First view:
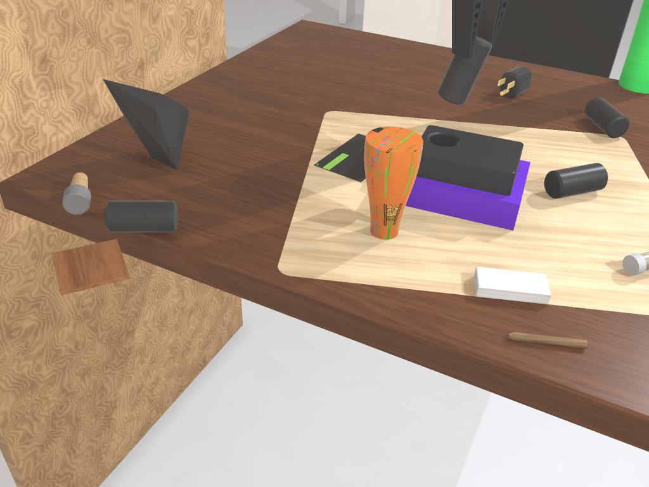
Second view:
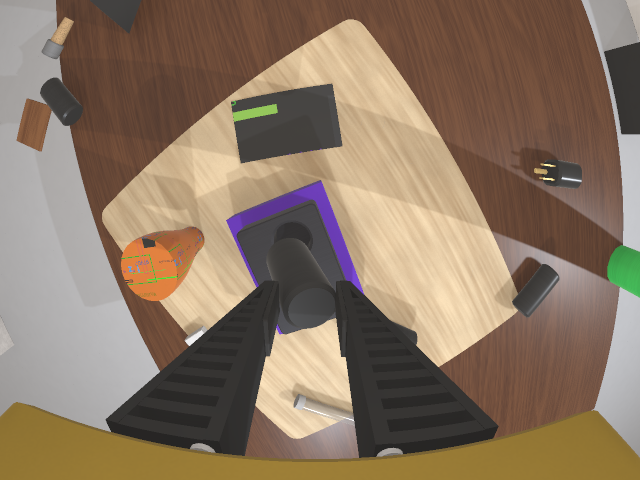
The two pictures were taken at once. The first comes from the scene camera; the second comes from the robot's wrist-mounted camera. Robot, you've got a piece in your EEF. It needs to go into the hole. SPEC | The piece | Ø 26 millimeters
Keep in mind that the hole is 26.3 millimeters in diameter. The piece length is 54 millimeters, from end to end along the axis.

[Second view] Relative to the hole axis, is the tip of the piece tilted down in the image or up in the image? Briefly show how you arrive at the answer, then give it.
Tip at (287, 256)
50 mm back along its center line: (309, 303)
If it were straight, that would be at (278, 289)
The difference has a component of 16.1 px down in the image
At about 2.01 px/mm, that's 16.1 / 2.01 = 8.0 mm
Its back end leans asin(8.0 / 50) = 9° that way, so its tip points up in the image
Answer: Up

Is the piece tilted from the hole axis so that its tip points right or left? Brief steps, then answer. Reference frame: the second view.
Tip at (287, 256)
50 mm back along its center line: (309, 303)
If it were straight, that would be at (278, 289)
The difference has a component of 30.2 px right
At about 2.2 px/mm, that's 30.2 / 2.2 = 13.7 mm
Its back end leans asin(13.7 / 50) = 16° that way, so its tip points left
Answer: Left
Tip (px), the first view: (450, 99)
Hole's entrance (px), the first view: (443, 139)
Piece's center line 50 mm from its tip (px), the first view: (476, 43)
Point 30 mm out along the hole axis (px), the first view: (448, 108)
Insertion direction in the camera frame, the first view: [-0.03, 0.81, 0.59]
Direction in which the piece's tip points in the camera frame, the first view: [-0.34, 0.81, 0.48]
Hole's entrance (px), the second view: (292, 240)
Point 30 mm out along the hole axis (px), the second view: (288, 252)
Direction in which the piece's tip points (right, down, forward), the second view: [-0.27, -0.38, 0.88]
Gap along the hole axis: 38.1 mm
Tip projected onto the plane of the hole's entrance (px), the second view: (291, 241)
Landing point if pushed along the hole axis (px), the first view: (443, 139)

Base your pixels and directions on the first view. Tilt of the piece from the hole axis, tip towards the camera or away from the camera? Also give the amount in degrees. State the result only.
Towards, 10°
